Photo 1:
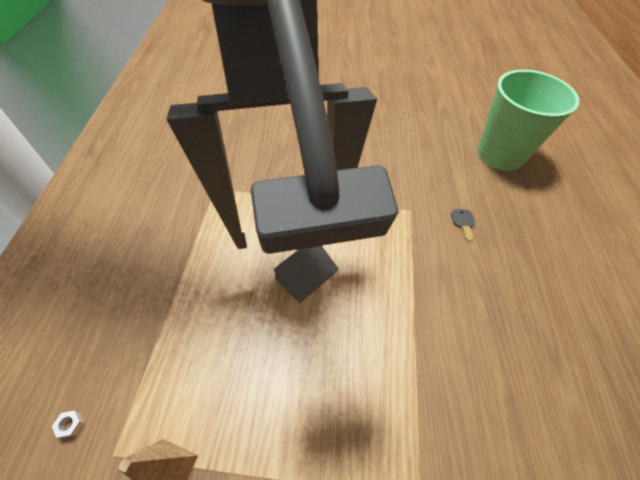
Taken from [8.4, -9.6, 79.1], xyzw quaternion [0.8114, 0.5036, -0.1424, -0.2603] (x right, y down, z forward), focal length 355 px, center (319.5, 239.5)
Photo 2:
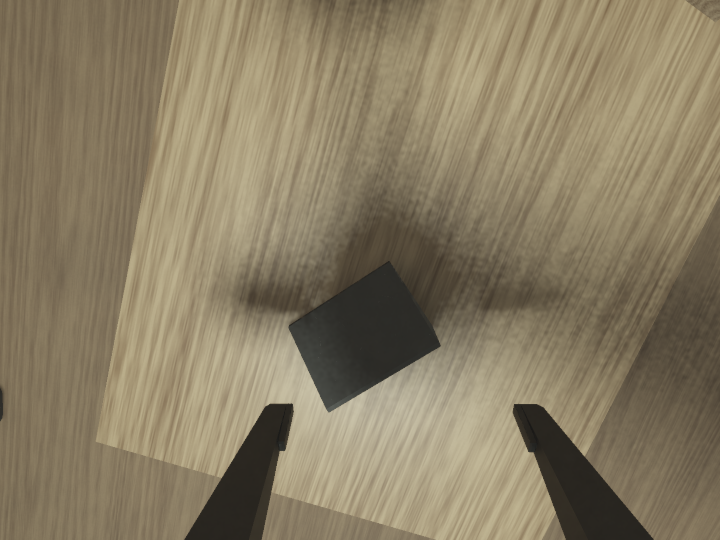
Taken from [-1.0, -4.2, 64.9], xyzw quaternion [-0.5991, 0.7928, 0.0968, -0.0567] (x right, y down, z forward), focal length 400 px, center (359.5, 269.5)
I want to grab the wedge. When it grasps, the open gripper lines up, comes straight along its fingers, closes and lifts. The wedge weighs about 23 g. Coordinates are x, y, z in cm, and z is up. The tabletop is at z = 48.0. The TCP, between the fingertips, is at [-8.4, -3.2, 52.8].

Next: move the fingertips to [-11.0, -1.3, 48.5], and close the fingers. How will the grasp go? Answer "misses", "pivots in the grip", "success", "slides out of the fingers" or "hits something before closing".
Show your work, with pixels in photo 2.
Open fingertips: [288, 413] and [448, 414]
Their height above the table: 0.5 cm
Way in: clear.
Between the pads: nothing. They close 1.0 cm to the side of it.
Answer: misses

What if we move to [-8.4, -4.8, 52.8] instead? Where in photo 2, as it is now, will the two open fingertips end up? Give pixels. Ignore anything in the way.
[337, 396] and [559, 396]

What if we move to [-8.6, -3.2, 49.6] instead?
[309, 366] and [486, 366]

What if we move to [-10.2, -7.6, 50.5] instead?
[423, 388] and [612, 388]

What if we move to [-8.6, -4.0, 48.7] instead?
[330, 353] and [498, 353]

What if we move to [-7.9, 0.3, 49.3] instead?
[226, 369] and [398, 369]

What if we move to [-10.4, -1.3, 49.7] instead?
[279, 417] and [451, 418]
